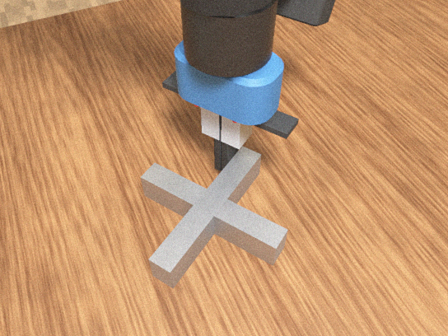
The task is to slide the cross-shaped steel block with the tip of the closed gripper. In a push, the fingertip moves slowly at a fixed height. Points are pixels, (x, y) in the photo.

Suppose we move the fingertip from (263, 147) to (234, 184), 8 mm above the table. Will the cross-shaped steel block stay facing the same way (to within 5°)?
Yes
